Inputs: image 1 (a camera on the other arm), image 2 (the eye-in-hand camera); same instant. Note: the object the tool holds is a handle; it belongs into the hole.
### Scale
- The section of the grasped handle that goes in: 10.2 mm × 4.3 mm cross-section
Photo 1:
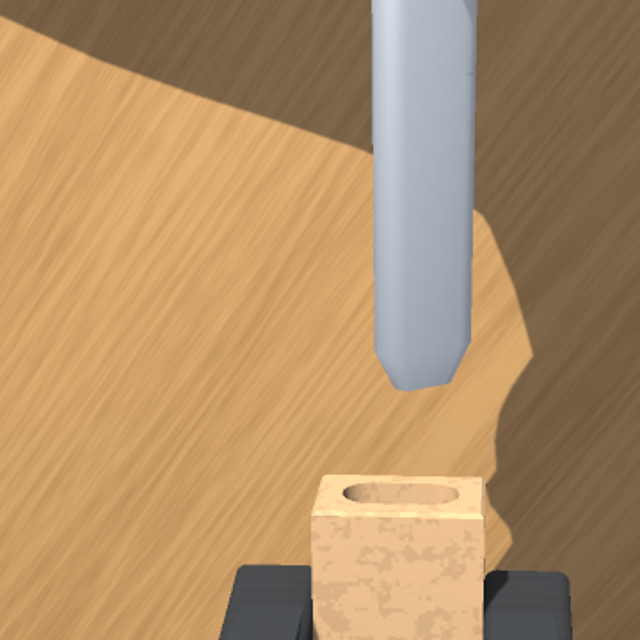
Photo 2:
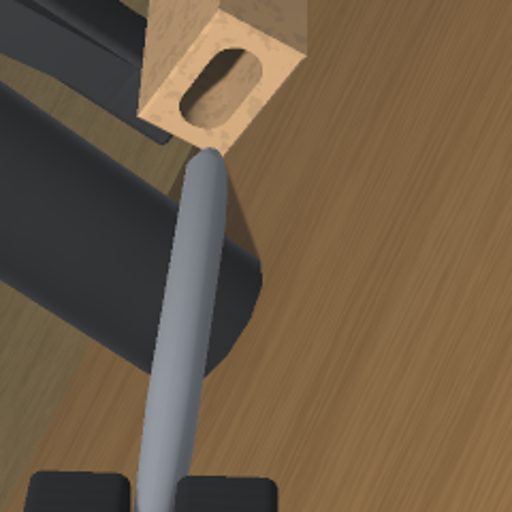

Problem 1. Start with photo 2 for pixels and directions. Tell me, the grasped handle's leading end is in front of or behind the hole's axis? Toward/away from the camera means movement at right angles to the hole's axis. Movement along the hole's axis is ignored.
Behind
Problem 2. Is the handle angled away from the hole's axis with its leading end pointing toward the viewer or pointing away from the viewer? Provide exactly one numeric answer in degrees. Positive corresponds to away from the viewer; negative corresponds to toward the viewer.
2
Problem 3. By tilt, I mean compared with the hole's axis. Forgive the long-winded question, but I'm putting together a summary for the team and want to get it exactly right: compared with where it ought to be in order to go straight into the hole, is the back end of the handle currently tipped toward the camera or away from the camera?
Toward
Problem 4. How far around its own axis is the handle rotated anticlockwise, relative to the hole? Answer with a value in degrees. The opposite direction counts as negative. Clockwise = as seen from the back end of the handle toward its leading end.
32
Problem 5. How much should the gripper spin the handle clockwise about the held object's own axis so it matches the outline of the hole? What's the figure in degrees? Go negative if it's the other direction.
32
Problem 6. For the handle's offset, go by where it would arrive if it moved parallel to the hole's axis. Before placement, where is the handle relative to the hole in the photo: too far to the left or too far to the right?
It's too far to the left.
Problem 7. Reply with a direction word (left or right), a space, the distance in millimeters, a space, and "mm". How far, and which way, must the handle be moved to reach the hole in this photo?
right 0.6 mm
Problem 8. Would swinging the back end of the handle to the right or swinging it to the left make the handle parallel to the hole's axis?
Right
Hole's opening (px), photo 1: (400, 493)
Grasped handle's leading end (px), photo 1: (422, 383)
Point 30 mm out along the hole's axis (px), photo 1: (401, 197)
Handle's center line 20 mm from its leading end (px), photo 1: (423, 184)
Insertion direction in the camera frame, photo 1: [0.00, 0.94, 0.34]
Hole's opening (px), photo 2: (220, 89)
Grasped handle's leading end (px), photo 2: (210, 170)
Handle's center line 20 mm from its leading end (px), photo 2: (190, 294)
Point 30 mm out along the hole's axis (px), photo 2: (209, 274)
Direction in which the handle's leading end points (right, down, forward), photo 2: [0.12, -0.69, 0.72]
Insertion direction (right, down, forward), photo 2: [0.06, -0.71, 0.70]
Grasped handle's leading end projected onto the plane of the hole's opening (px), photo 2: (214, 104)
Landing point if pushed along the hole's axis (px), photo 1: (422, 492)
